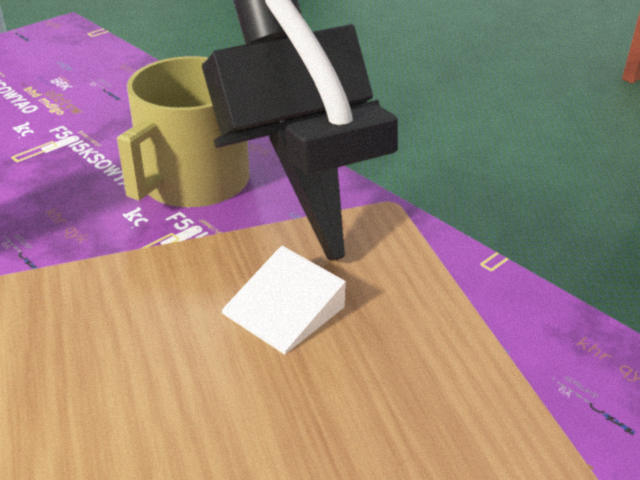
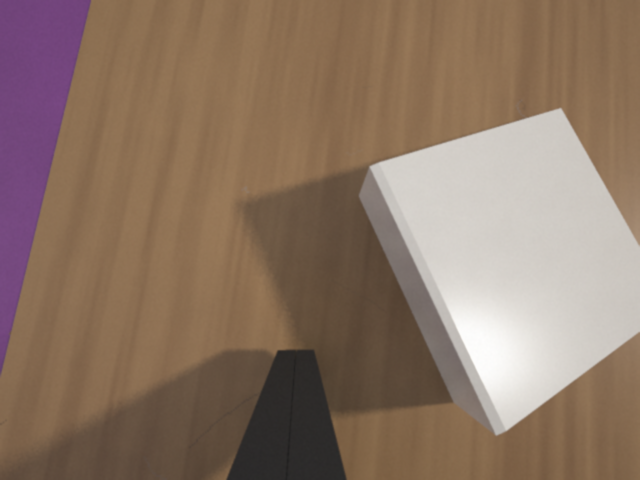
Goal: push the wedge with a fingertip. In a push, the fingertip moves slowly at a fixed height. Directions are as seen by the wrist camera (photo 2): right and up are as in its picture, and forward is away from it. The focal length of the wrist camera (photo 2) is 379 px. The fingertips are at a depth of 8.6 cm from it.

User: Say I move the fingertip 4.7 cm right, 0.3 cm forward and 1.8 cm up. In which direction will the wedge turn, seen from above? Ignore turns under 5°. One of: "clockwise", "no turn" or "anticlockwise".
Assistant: anticlockwise
